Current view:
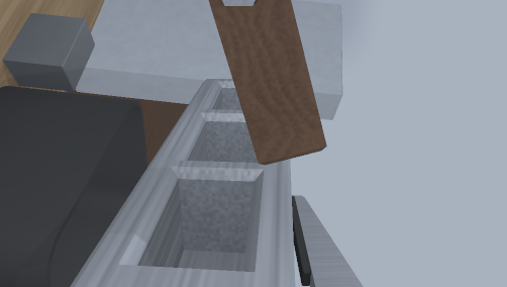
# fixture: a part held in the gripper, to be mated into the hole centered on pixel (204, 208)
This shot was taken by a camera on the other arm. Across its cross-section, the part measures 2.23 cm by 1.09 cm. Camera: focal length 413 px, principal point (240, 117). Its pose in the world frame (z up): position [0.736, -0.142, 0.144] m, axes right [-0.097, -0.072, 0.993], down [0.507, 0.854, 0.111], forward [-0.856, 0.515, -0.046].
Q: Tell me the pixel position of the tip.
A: (288, 134)
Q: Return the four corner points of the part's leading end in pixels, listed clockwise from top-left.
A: (262, 122), (305, 111), (321, 150), (265, 165)
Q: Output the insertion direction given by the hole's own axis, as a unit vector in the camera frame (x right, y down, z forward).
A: [0.01, 0.94, 0.35]
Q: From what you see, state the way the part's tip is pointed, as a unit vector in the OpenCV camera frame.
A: [0.28, 0.91, 0.30]
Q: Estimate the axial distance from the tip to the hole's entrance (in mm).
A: 13.1 mm
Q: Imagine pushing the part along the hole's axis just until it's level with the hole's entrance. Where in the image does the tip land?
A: (286, 197)
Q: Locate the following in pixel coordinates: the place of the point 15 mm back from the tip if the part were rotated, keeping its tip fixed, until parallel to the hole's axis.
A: (290, 52)
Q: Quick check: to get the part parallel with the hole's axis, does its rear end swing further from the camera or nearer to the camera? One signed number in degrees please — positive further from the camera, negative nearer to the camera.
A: -3
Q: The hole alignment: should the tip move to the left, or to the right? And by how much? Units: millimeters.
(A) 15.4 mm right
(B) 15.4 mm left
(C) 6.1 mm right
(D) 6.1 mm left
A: B
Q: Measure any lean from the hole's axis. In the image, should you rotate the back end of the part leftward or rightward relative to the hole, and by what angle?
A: Rightward, 16°
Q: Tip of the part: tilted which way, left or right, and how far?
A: 16° to the right
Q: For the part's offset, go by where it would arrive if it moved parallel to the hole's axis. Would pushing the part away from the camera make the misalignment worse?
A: Yes
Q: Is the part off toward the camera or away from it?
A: away
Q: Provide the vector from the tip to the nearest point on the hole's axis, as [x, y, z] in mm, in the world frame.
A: [4.7, 0.7, -15.1]
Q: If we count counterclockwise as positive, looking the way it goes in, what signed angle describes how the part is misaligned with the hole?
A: 4°
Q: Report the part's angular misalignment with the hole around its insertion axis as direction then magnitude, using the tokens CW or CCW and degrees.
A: CCW 4
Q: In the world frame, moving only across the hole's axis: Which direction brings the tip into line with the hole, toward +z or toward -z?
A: -z
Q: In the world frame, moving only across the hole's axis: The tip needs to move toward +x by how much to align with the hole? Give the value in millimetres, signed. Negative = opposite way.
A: 4.7
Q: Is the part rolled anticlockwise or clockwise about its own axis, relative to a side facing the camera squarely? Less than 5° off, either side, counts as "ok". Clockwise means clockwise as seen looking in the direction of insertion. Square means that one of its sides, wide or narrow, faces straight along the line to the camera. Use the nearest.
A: ok
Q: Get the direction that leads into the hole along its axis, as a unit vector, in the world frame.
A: [0.17, 0.98, 0.10]
